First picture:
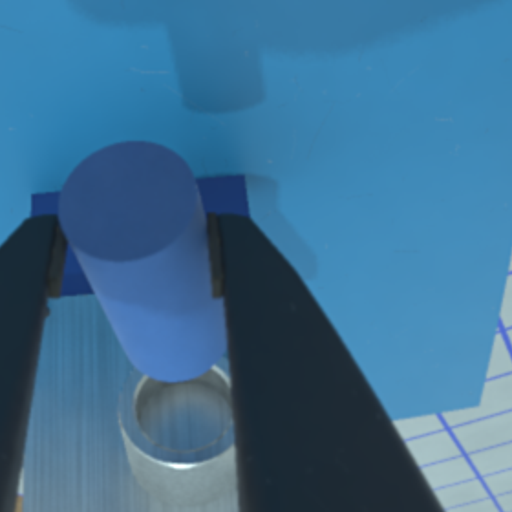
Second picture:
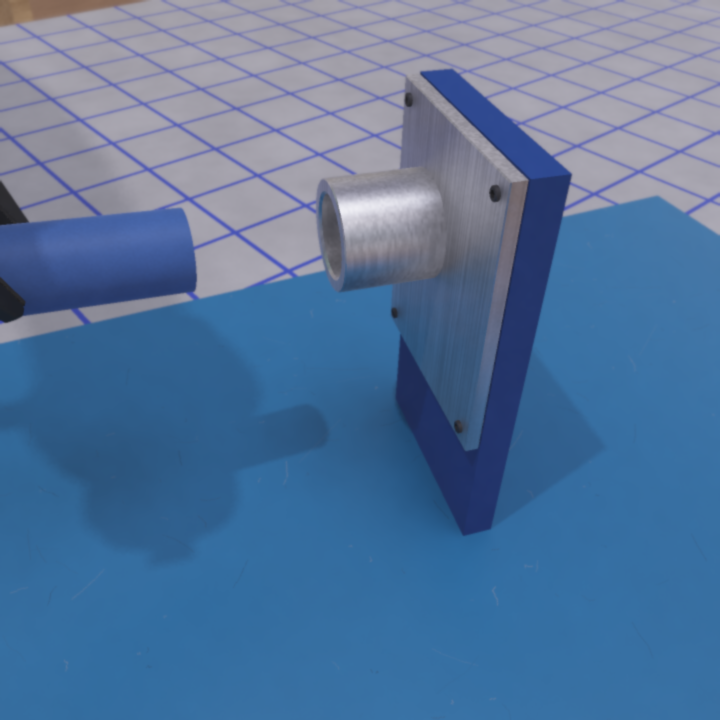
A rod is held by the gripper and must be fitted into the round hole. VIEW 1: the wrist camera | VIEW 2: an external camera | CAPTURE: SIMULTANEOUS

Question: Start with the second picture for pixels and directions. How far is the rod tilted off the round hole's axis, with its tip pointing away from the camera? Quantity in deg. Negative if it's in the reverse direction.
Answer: 7

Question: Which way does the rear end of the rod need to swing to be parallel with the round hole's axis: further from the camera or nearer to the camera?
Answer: Further

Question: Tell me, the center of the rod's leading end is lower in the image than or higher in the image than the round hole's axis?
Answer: Higher

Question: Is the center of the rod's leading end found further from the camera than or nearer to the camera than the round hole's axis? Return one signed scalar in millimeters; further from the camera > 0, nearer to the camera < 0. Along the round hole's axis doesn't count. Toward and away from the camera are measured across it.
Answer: -1.0
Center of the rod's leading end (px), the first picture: (176, 330)
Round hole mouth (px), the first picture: (184, 404)
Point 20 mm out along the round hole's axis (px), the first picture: (180, 368)
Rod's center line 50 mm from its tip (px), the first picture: (130, 209)
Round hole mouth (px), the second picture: (329, 236)
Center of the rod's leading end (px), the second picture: (186, 250)
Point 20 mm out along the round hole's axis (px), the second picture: (263, 245)
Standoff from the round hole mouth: 41.6 mm
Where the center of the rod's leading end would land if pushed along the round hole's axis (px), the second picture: (329, 230)
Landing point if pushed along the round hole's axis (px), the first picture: (184, 410)
